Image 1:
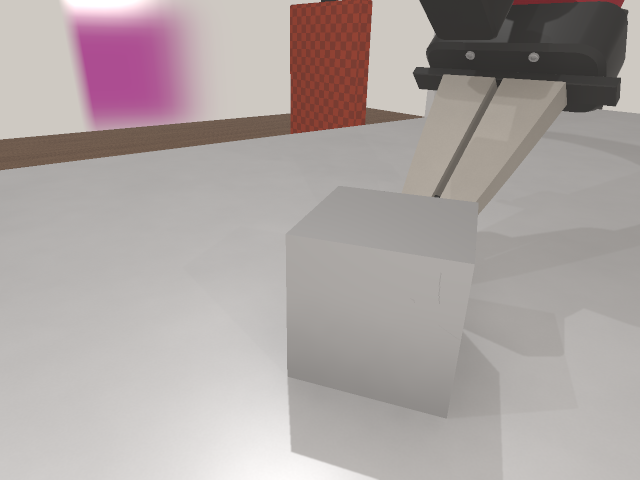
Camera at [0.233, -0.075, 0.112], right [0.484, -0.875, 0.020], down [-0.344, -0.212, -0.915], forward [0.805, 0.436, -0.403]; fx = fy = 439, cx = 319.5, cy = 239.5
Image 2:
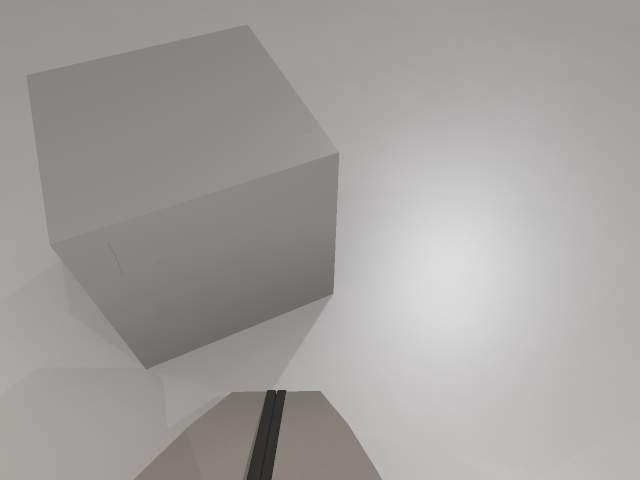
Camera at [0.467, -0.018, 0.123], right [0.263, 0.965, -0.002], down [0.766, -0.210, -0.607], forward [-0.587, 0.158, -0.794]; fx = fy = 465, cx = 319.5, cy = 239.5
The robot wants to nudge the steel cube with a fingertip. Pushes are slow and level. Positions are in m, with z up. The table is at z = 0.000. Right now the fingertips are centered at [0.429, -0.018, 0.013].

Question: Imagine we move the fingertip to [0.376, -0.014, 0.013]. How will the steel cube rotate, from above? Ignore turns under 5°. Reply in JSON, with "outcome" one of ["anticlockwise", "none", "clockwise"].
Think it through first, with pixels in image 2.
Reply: The push goes from [277, 400] to [254, 228].
In image 2, it goes mostly up.
The center of mass is at [196, 196]. Projected to the push's height, it's at [207, 231].
The push's line passes right of the center of mass.
Pushing up, right of the center of mass, turns it counterclockwise.
Answer: {"outcome": "anticlockwise"}

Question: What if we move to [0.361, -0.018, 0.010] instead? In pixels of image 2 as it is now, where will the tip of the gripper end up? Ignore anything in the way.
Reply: [234, 203]

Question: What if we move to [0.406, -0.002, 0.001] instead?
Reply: [319, 323]
